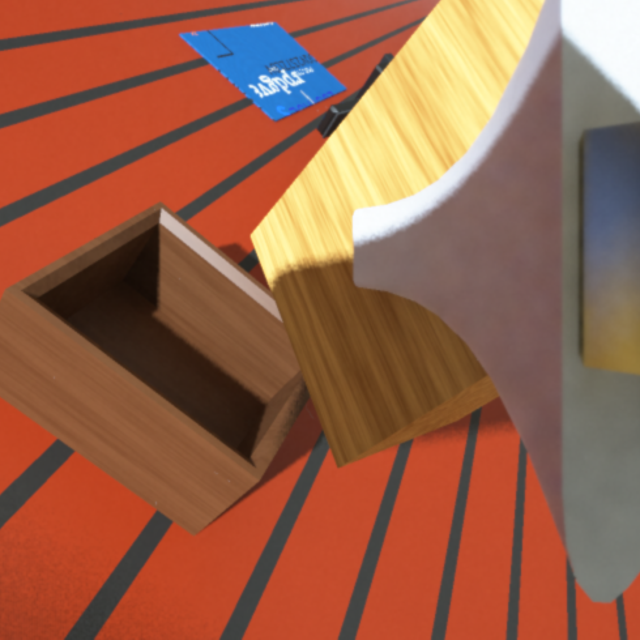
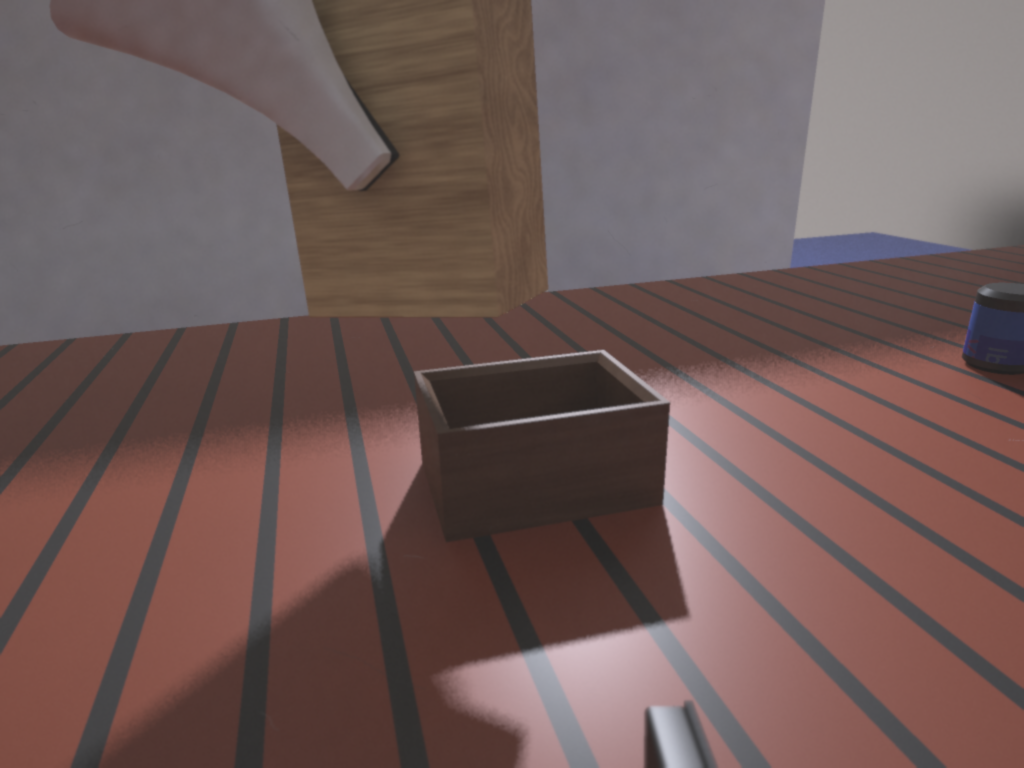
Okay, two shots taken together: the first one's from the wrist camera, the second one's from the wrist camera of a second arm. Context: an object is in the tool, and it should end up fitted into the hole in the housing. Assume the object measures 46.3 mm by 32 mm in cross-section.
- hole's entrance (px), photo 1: (204, 324)
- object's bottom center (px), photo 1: (356, 332)
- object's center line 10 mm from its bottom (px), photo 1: (386, 307)
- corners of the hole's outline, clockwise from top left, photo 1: (40, 291), (163, 216), (323, 347), (254, 454)
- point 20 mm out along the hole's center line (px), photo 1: (249, 268)
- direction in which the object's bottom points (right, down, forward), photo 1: [-0.64, 0.55, 0.54]
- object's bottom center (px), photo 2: (433, 303)
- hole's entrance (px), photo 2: (532, 385)
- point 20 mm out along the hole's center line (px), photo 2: (531, 310)
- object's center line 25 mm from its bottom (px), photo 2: (420, 191)
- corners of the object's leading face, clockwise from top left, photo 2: (309, 317), (384, 292), (548, 290), (498, 317)
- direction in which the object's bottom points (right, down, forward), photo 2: [0.08, 0.95, 0.30]
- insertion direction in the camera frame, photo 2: [0.03, 0.93, 0.38]
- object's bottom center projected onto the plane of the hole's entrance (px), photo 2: (440, 398)
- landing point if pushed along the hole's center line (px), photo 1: (294, 391)
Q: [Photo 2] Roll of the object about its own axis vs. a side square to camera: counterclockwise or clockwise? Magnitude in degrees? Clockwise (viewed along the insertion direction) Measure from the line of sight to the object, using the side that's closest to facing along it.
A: clockwise, 28.8 degrees
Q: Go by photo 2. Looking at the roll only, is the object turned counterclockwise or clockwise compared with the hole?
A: clockwise
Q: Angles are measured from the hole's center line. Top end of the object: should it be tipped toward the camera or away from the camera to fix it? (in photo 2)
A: toward
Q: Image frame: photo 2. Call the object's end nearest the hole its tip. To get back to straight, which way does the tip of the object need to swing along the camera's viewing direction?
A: Away from the camera
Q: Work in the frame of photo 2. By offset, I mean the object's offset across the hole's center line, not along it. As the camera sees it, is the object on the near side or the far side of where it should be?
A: the near side
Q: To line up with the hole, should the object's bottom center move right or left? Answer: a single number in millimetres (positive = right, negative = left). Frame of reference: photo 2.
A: 23.5
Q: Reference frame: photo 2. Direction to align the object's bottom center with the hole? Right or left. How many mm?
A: right, 23.5 mm
